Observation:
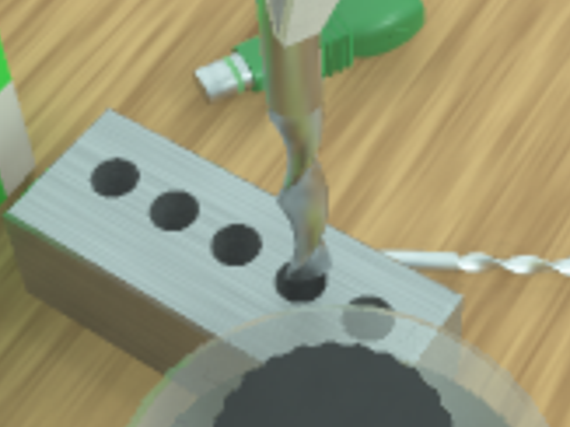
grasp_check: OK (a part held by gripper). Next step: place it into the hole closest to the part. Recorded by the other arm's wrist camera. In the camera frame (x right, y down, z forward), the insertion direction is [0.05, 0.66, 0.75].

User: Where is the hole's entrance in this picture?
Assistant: (300, 280)

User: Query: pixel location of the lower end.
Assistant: (308, 270)

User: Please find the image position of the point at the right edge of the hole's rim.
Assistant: (327, 279)

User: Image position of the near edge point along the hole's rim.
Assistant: (302, 303)

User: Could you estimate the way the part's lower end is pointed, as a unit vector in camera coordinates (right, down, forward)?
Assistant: [0.06, 0.67, 0.74]

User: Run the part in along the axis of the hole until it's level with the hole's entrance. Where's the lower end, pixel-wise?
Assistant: (308, 270)

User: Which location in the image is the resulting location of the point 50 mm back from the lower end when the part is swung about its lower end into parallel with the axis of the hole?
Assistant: (294, 75)

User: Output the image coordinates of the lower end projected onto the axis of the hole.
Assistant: (300, 280)

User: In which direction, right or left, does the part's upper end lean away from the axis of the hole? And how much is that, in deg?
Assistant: 0°

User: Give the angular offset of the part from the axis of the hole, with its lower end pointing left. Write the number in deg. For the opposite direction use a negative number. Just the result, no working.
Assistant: 0

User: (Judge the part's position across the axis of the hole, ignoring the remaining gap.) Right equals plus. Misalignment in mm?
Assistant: 1 mm

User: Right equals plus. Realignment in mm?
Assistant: -1 mm

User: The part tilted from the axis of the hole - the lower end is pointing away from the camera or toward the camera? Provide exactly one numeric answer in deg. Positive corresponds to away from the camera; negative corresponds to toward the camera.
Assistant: -1
